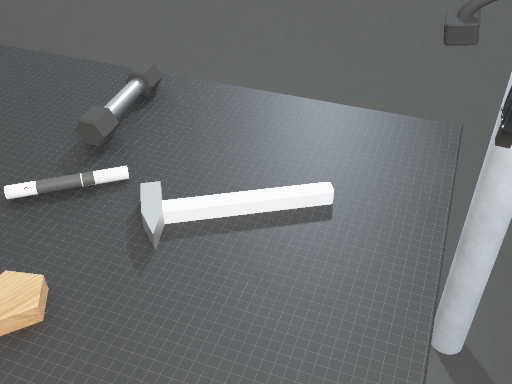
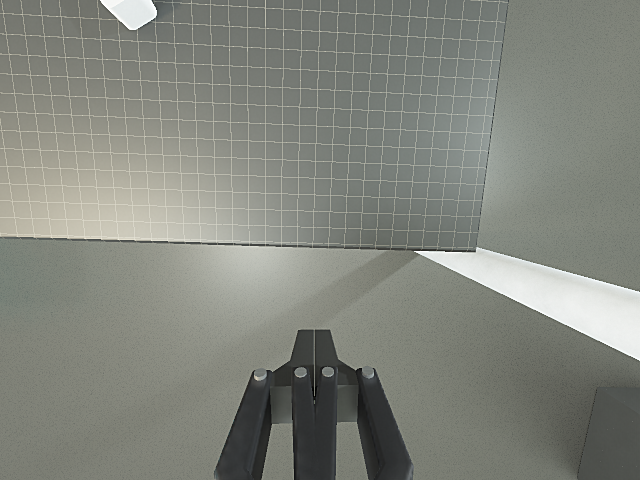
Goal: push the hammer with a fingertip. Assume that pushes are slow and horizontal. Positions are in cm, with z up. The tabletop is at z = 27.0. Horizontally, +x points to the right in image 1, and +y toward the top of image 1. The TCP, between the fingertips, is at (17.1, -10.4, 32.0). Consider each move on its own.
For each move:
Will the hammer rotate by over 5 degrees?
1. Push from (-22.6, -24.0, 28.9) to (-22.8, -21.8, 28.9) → No
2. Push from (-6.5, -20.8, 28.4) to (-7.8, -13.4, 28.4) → Yes
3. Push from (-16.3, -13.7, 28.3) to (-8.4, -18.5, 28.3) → Yes
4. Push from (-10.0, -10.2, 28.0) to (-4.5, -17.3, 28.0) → Yes
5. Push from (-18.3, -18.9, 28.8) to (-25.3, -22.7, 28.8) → Yes
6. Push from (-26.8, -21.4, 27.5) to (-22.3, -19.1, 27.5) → Yes
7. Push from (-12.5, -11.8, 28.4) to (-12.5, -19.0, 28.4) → Yes
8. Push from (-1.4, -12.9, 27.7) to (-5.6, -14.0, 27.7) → No
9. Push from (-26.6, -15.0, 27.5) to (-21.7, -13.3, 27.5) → Yes
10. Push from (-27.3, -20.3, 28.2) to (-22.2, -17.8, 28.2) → No
